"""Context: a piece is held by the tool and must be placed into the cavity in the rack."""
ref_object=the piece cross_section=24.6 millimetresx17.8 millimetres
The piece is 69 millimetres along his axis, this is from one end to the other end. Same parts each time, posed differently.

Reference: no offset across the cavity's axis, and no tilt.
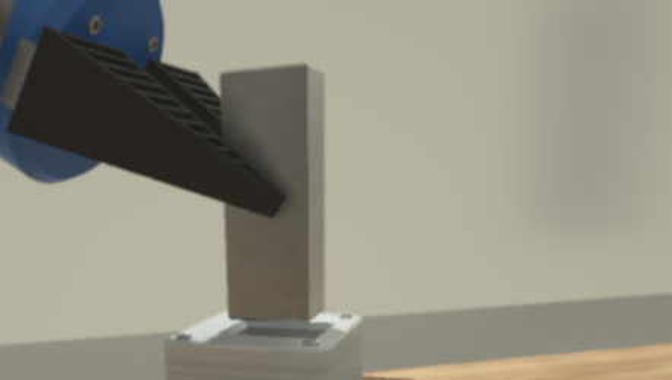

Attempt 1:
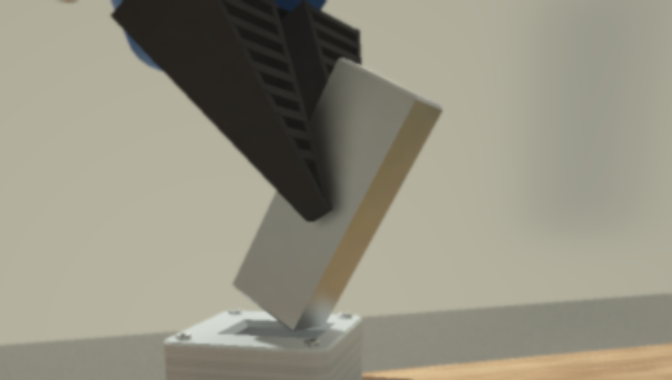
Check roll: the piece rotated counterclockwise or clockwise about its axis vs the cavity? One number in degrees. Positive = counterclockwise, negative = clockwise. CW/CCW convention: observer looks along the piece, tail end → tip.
-17
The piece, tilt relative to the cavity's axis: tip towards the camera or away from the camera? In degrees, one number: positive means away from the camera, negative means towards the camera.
12
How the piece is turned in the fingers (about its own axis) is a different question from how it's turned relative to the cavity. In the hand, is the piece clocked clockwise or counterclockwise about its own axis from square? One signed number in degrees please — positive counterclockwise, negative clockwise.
0
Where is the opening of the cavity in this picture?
(277, 328)
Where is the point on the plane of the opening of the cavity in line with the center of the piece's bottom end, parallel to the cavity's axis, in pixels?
(278, 328)
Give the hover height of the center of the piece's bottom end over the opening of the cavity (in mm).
6.4 mm

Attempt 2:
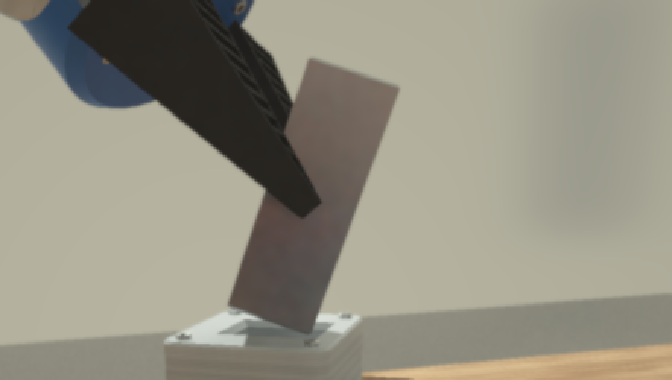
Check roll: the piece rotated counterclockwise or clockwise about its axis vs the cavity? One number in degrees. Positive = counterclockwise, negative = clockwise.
14
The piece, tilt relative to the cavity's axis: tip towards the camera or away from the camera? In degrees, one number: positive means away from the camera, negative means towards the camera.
-1
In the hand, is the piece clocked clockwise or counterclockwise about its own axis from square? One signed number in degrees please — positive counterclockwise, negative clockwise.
14
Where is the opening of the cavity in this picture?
(277, 328)
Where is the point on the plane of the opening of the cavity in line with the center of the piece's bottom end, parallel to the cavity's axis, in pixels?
(270, 333)
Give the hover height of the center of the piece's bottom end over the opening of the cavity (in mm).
4.6 mm

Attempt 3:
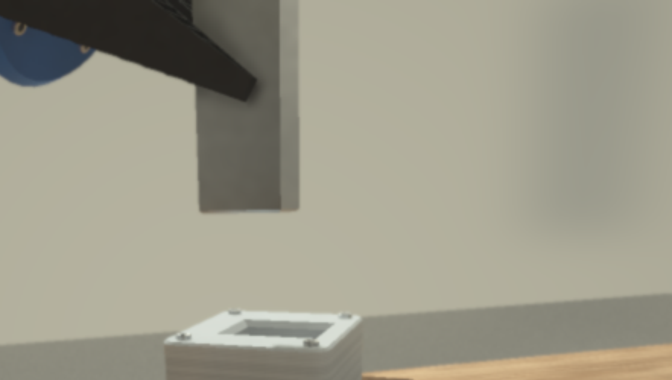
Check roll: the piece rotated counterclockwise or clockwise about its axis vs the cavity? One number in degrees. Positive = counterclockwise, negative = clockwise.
0
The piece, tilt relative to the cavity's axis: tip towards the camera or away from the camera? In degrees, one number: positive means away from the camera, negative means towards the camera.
-2
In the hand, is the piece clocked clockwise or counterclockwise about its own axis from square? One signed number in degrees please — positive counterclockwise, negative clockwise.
0
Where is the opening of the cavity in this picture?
(277, 328)
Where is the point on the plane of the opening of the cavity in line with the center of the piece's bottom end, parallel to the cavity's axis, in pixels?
(253, 327)
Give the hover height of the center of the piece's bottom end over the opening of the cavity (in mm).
34.3 mm

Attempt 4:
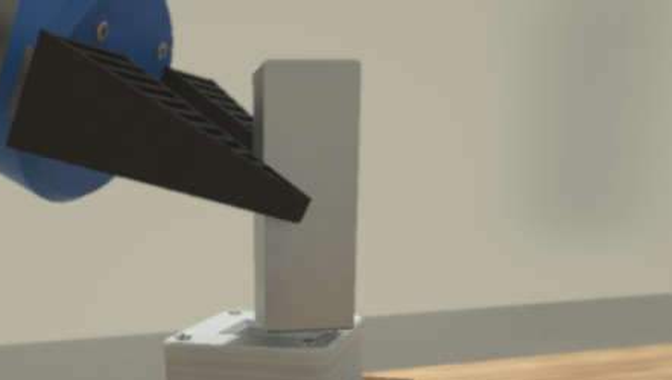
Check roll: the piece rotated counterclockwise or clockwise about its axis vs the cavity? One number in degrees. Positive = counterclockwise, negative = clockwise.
28
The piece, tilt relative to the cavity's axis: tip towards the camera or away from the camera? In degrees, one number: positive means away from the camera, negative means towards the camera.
0
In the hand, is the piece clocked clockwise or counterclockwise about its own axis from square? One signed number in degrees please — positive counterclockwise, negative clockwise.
28
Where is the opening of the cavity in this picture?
(277, 328)
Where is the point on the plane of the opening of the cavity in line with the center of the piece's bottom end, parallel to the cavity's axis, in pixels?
(302, 336)
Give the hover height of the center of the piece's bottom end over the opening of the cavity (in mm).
3.1 mm

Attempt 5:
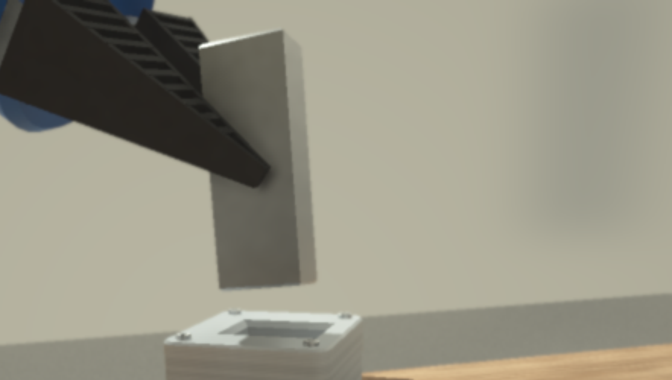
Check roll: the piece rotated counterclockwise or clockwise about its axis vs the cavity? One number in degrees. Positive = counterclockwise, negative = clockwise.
0
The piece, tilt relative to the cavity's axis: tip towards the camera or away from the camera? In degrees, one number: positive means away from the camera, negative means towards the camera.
-7
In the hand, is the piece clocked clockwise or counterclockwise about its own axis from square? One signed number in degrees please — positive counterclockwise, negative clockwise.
1
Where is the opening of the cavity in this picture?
(277, 328)
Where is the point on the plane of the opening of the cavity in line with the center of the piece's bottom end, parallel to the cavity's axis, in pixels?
(270, 329)
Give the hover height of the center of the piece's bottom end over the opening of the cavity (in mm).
12.6 mm

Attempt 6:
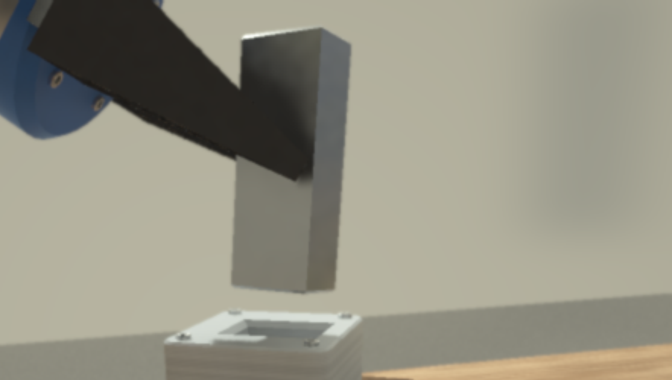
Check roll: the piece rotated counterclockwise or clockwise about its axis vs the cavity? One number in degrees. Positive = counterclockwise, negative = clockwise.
-13
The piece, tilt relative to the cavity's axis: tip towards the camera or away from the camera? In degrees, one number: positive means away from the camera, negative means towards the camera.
-5
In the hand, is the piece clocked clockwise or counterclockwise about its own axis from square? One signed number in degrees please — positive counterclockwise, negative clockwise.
-25
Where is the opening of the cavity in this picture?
(277, 328)
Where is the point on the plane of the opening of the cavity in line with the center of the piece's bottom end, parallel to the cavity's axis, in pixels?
(283, 331)
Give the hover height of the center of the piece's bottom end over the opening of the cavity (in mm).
12.2 mm

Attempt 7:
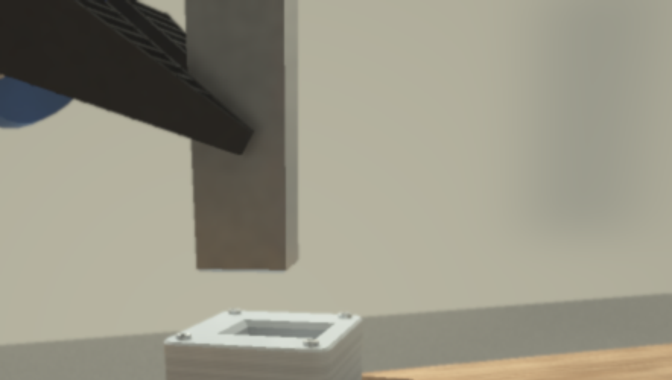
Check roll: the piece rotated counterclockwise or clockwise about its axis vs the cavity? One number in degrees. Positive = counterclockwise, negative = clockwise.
6
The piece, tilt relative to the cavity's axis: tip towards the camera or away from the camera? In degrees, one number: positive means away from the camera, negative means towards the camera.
3
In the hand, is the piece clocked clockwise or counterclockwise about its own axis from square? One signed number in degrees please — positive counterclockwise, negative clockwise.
6
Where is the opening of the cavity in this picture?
(277, 328)
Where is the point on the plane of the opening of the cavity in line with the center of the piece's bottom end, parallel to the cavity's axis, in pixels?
(250, 337)
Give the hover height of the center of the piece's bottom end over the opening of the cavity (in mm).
20.1 mm
